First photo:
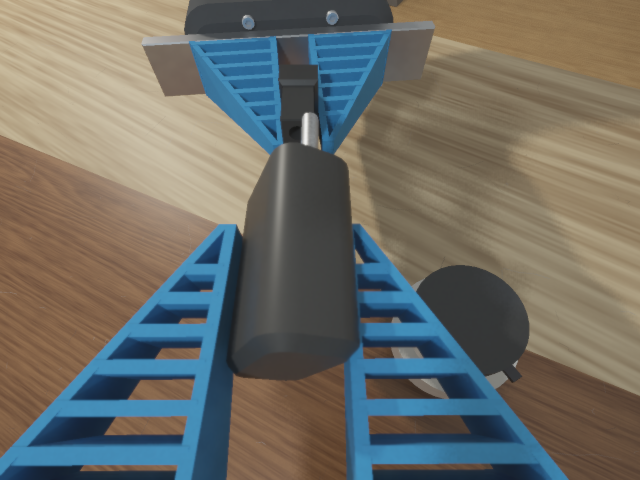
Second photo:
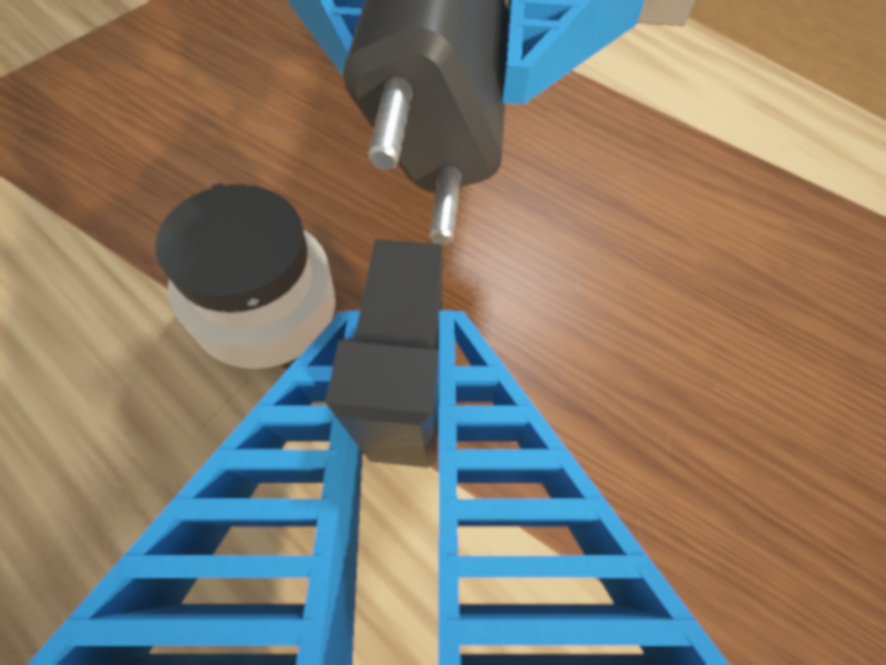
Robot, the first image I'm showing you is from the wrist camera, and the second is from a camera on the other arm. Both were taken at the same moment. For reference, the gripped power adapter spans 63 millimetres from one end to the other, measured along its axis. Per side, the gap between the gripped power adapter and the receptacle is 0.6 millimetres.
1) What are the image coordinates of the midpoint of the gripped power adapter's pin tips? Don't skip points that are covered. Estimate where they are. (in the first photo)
(296, 142)

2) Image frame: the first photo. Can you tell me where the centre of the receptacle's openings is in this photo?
(299, 155)

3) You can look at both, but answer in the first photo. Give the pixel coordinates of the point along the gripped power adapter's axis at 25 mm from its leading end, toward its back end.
(293, 211)

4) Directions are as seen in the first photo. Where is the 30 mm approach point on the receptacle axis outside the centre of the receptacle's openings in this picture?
(296, 229)

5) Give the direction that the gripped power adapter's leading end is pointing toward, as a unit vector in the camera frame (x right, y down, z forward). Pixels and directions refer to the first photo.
[0.00, -0.85, 0.52]

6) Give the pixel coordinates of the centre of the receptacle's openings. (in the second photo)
(414, 290)

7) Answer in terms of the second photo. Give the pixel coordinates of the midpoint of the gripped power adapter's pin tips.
(414, 204)

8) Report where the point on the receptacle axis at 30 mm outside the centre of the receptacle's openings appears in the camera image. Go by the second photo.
(433, 166)

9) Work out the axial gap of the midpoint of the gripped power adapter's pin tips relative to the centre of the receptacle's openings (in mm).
8

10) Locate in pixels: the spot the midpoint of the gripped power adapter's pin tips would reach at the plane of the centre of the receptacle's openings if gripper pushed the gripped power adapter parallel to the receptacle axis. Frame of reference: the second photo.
(407, 245)

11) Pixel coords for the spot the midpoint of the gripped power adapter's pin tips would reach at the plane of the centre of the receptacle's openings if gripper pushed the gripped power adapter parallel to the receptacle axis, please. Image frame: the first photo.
(297, 123)

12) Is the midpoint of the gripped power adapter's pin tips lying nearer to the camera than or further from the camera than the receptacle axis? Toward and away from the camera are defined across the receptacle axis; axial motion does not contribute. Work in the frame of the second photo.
nearer

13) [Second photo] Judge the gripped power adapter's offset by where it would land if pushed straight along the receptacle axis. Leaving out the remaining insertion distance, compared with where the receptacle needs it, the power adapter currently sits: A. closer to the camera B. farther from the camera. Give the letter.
A

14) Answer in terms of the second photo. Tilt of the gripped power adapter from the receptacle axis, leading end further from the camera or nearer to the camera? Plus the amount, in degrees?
0°

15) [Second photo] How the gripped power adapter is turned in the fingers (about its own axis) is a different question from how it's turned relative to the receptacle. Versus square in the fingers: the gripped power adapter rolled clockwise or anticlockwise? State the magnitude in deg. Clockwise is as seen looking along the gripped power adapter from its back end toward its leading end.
26° clockwise

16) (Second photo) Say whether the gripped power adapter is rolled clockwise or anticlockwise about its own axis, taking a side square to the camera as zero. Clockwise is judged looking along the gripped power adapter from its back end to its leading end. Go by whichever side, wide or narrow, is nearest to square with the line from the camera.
clockwise

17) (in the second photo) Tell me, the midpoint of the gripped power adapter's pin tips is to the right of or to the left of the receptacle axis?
left

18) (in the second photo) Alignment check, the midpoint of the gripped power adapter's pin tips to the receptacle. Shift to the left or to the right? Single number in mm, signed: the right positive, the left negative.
2

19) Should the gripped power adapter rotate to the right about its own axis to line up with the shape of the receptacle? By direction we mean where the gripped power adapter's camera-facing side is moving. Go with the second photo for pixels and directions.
yes
